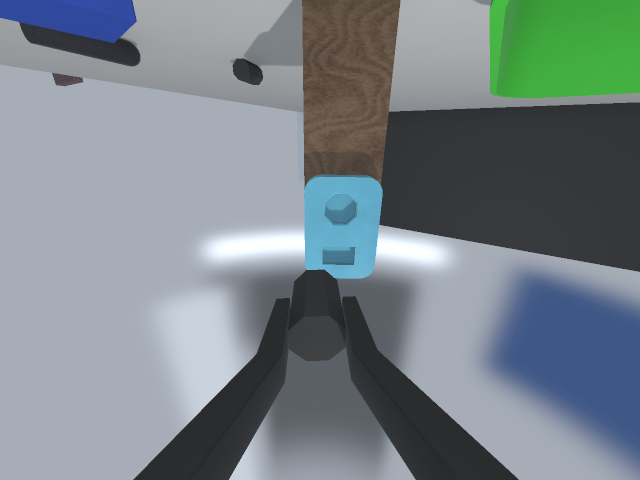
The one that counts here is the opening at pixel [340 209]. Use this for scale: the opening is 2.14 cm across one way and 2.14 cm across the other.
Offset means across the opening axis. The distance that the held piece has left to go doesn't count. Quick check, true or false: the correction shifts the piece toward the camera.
True

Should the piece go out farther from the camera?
No

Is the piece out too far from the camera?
Yes

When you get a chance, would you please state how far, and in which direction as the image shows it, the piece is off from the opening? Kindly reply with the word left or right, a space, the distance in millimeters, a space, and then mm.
left 17 mm

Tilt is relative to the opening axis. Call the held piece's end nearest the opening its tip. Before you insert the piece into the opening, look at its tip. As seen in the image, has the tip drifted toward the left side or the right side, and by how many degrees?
The left side, 2 degrees

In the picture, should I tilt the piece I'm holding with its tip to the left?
No

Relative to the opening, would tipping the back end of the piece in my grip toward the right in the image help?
No
